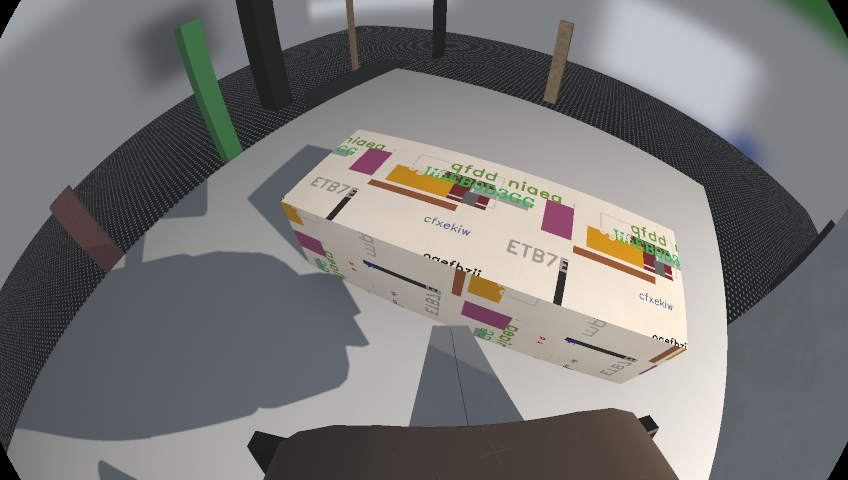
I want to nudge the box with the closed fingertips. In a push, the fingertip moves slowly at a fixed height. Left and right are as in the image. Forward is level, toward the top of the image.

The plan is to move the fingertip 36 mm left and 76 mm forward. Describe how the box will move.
It slides, and turns clockwise by about 15° (seen from above).
